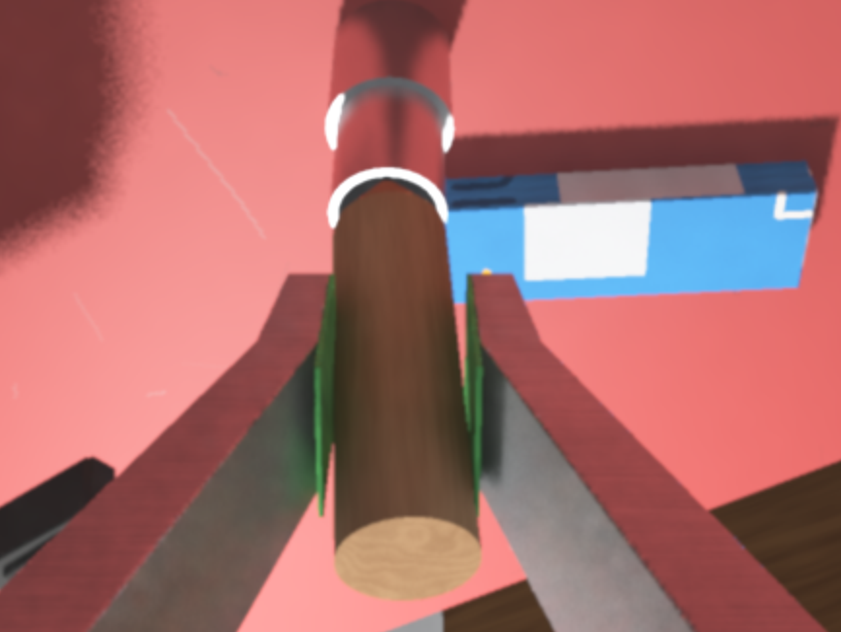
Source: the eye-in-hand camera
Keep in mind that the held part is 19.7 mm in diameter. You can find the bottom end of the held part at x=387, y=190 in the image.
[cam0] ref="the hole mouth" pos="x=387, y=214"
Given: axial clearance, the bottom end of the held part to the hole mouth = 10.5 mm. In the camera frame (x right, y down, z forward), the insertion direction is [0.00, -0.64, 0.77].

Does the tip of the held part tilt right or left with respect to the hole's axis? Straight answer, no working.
Left
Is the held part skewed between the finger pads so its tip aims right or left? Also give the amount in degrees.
Left, 3°
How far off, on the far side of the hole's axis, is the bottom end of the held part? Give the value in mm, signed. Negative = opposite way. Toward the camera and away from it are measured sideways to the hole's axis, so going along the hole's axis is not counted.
-15.1
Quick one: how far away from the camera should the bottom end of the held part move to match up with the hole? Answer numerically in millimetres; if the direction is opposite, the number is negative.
15.1
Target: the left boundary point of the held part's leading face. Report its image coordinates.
x=374, y=190
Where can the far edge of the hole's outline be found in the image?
x=387, y=251
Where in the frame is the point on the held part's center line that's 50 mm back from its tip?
x=399, y=409
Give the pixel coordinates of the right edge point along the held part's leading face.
x=399, y=190
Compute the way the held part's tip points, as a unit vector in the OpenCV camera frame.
[-0.05, -0.64, 0.76]
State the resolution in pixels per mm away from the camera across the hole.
3.8
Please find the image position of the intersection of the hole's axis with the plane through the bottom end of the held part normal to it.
x=387, y=251
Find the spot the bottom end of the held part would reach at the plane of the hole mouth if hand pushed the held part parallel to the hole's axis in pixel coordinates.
x=387, y=153
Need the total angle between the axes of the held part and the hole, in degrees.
3°
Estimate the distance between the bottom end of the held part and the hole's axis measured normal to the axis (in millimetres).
15.1 mm
